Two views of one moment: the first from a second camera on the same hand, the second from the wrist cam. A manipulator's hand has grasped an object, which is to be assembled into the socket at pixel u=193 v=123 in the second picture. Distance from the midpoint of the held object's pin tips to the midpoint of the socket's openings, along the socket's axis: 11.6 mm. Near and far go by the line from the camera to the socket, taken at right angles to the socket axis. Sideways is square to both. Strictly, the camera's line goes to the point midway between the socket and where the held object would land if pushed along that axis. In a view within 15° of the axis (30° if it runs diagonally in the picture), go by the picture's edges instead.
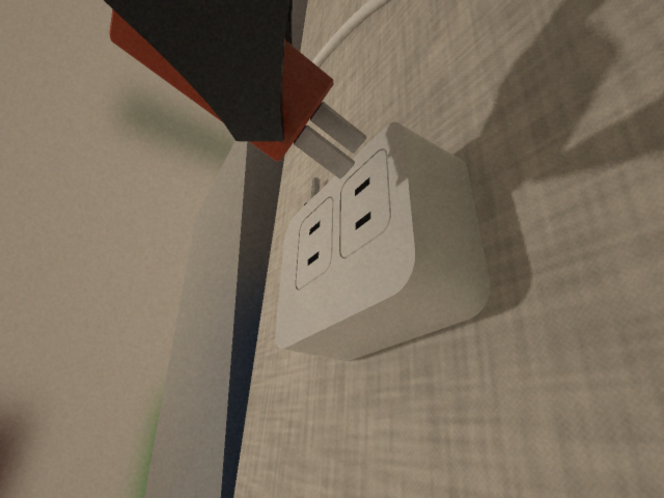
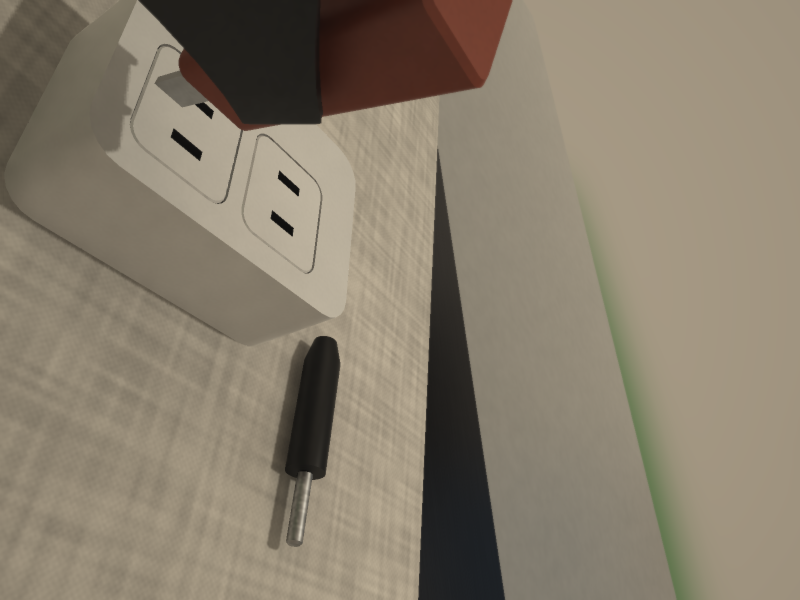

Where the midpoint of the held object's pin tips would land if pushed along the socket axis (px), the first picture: x=387, y=174
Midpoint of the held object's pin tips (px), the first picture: x=354, y=157
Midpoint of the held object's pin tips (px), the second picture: x=183, y=65
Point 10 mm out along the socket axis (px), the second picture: x=227, y=102

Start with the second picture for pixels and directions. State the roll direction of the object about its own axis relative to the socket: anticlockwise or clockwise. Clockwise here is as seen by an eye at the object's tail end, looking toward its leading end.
Anticlockwise

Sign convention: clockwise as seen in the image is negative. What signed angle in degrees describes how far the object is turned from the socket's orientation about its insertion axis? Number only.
2

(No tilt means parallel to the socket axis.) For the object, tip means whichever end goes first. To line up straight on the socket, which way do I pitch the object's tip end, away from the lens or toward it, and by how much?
Toward the lens, 18°

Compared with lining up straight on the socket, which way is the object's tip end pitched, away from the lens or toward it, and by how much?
Away from the lens, 18°
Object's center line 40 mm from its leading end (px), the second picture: x=347, y=15
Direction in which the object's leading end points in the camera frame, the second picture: [-0.80, -0.04, 0.60]
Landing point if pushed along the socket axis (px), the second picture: x=142, y=93
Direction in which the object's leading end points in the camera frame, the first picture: [0.80, 0.56, 0.23]
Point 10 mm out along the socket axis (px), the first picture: x=335, y=191
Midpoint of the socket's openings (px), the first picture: x=362, y=203

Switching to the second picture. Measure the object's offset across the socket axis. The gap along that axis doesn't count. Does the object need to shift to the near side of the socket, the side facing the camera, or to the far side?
far

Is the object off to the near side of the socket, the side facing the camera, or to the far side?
near
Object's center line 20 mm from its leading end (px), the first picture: x=293, y=110

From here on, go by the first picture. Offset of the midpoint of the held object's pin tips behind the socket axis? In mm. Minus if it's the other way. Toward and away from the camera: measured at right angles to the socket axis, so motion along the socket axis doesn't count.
-6
